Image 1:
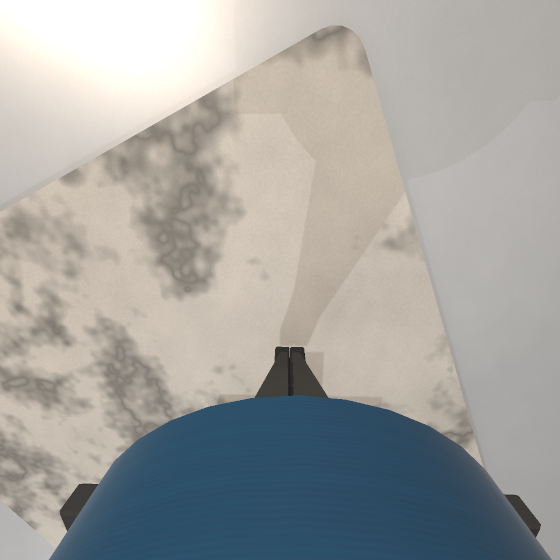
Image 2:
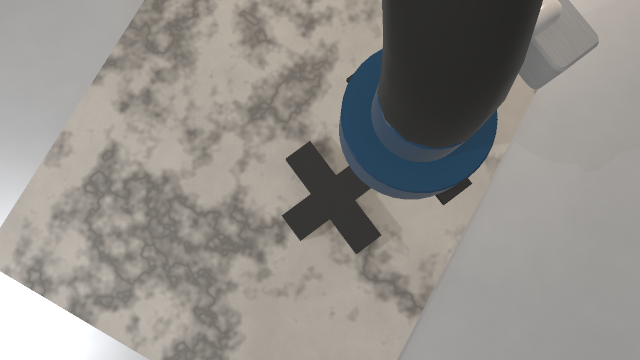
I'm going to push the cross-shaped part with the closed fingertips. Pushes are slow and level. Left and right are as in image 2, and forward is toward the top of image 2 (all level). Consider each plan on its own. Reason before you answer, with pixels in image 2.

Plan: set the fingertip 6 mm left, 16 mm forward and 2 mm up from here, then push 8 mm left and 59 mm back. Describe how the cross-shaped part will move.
Center of mass: (332, 197)
Path: (385, 129) to (375, 210)
Looking along the push, its line passes 32 mm left of the center of mass.
Pushing on the left turns it clockwise.
Answer: It slides, and turns clockwise by about 30° (seen from above).

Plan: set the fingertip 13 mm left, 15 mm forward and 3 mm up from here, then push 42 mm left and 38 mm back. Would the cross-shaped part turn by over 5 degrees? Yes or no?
Center of mass: (332, 197)
Path: (376, 130) to (318, 182)
Looking along the push, its line passes 15 mm right of the center of mass.
Pushing on the right turns it counterclockwise.
Answer: Yes
